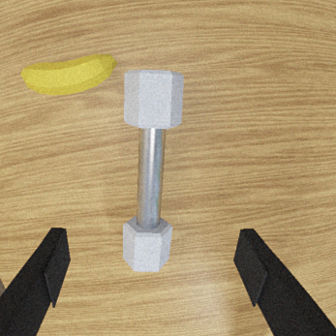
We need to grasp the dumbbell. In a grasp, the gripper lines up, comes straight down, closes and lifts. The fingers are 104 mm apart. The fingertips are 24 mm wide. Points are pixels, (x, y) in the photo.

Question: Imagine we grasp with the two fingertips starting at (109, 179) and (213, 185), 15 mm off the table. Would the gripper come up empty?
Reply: No
